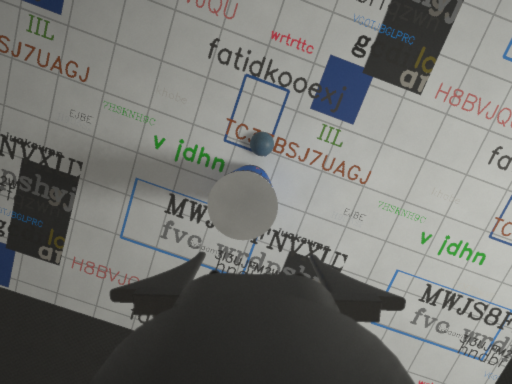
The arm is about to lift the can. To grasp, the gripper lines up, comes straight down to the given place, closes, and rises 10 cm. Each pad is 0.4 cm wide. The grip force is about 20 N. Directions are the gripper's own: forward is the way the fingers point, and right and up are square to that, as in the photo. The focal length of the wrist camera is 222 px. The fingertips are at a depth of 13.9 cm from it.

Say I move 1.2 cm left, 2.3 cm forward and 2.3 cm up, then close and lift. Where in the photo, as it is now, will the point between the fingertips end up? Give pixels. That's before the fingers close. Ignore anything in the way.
(242, 210)

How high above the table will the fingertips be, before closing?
14.2 cm

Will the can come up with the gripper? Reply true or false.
false

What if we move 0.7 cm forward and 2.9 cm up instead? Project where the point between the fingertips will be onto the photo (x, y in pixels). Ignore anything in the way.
(258, 207)

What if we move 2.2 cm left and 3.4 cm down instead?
(223, 304)

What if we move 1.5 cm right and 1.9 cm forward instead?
(278, 244)

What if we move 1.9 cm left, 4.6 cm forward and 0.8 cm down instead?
(234, 239)
